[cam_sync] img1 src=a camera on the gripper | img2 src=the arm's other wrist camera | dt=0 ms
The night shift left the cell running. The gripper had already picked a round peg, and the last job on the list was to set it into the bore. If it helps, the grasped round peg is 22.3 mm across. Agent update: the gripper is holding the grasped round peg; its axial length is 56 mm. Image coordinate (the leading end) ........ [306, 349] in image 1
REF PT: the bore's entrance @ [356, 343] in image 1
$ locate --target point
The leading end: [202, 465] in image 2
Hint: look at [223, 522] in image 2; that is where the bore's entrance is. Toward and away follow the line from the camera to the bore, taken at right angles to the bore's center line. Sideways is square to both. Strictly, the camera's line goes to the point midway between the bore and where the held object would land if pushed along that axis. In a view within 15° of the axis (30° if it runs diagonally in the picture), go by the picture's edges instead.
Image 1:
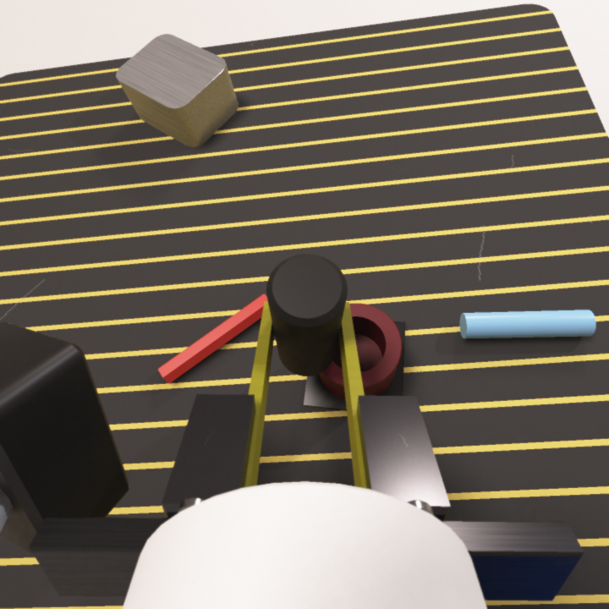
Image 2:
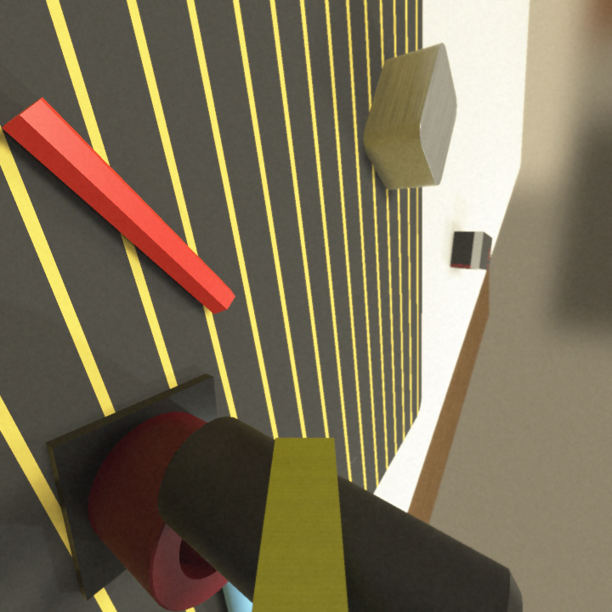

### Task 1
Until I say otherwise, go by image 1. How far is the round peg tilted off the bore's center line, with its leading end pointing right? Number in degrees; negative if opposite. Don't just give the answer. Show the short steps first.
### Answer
Leading end at [306, 349]
50 mm back along its center line: [306, 295]
If it were straight, that would be at [288, 297]
The difference has a component of 18.7 px right
At about 3.54 px/mm, that's 18.7 / 3.54 = 5.3 mm
Its back end leans asin(5.3 / 50) = 6° that way, so its leading end points left
So: -6
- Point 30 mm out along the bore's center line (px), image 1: [356, 315]
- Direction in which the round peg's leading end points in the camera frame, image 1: [0.00, 0.41, 0.91]
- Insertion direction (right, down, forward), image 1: [0.11, 0.39, 0.91]
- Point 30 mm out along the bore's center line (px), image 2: [332, 603]
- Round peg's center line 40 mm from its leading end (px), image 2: [382, 592]
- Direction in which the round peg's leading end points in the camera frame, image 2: [-0.83, -0.21, 0.52]
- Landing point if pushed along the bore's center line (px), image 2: [199, 463]
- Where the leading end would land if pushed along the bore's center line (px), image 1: [306, 350]
